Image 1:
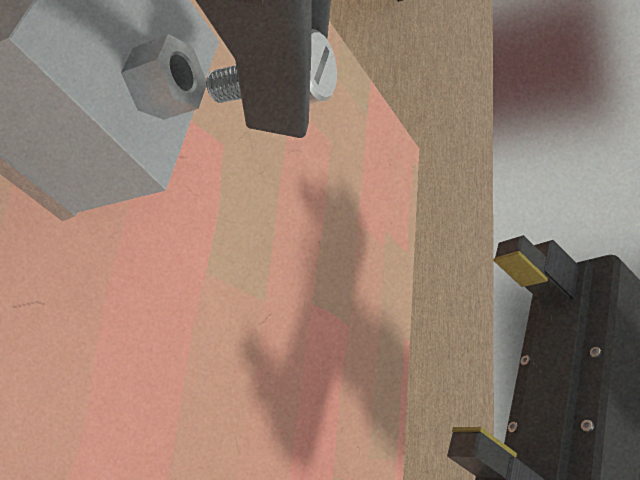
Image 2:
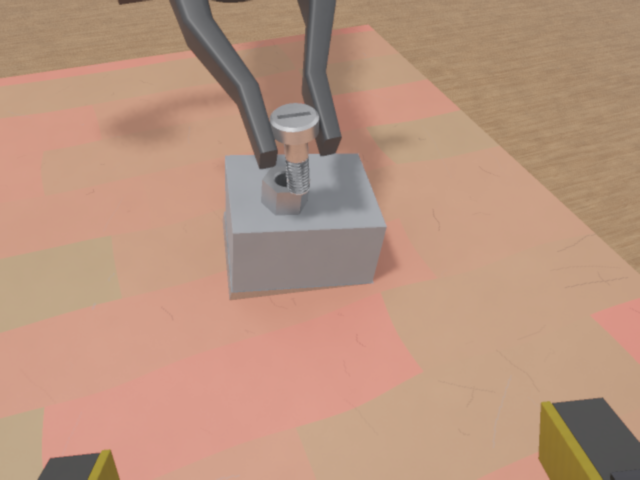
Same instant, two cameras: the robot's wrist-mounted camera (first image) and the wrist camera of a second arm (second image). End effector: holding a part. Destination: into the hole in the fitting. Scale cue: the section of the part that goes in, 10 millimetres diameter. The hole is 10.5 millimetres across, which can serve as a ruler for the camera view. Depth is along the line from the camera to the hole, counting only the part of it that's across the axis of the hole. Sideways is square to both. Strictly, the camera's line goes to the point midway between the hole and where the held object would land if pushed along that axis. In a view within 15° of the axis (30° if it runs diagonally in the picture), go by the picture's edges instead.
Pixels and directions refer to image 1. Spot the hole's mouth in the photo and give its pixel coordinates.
(183, 72)

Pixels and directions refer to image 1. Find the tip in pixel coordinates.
(216, 86)

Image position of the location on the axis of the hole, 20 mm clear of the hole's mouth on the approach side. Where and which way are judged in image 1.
(241, 51)

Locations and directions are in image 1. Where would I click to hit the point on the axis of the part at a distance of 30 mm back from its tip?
(300, 69)

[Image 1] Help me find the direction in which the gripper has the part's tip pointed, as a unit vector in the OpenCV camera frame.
[-0.87, 0.03, 0.50]

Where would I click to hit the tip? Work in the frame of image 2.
(299, 188)

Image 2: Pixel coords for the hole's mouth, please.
(286, 179)

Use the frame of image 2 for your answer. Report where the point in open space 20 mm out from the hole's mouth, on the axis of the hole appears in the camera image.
(289, 141)

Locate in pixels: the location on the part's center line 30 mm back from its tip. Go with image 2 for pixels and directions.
(295, 129)

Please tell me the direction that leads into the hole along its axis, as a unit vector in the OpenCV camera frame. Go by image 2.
[-0.11, 0.72, 0.69]

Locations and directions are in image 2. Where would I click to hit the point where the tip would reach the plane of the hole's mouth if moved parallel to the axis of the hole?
(298, 193)

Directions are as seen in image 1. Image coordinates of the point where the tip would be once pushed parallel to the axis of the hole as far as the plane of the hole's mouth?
(207, 89)

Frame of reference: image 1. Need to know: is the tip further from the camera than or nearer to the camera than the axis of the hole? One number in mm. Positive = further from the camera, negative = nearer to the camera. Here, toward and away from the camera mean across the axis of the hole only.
+9

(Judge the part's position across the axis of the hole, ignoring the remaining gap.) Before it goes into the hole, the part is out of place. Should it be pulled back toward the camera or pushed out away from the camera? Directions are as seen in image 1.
Pulled back

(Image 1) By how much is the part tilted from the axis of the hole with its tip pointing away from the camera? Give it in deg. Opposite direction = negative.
+6

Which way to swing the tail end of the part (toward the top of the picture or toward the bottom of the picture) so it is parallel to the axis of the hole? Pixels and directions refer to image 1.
Up

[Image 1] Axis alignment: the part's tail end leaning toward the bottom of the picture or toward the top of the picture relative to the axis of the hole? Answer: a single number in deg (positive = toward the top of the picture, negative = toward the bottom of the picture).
-5

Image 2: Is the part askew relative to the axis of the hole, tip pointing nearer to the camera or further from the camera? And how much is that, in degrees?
Further, 2°

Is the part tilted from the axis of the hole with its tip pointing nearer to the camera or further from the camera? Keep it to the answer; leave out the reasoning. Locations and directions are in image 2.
Further
